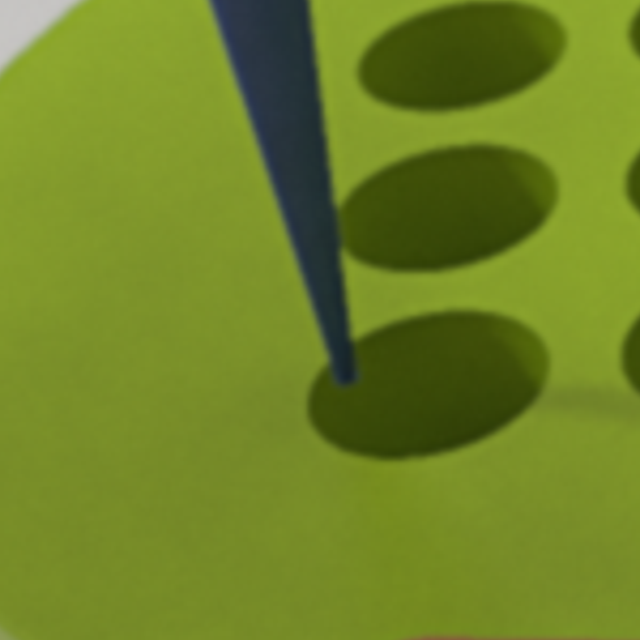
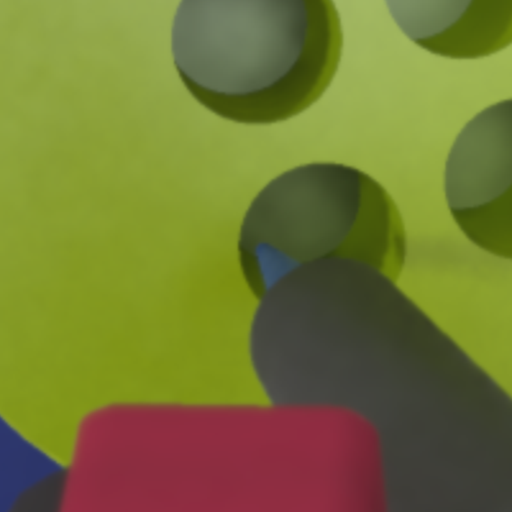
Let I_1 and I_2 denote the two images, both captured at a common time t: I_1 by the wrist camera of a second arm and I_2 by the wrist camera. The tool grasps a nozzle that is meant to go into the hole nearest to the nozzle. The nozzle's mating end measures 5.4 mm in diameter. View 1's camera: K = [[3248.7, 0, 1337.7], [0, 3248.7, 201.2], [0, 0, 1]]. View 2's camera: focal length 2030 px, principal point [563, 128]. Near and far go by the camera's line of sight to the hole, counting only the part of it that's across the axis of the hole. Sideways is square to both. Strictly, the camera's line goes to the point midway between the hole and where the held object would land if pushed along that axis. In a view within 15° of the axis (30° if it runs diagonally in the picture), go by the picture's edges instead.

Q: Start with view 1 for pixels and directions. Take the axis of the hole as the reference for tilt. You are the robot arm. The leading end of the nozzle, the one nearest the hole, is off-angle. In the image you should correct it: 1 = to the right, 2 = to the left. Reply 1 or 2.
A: 1

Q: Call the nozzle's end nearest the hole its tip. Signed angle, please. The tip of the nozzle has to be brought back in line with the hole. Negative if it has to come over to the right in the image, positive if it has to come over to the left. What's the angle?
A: -2°

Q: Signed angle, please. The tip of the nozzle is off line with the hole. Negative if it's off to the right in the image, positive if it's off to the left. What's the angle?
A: 2°

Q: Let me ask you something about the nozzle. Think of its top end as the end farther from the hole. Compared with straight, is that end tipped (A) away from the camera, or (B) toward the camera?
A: B

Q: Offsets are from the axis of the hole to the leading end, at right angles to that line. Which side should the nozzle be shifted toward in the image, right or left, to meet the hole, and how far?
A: Right, 4 mm

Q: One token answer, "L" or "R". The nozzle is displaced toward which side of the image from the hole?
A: L

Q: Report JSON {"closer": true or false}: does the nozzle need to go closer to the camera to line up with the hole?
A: {"closer": true}

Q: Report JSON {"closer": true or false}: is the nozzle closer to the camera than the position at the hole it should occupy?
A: {"closer": false}
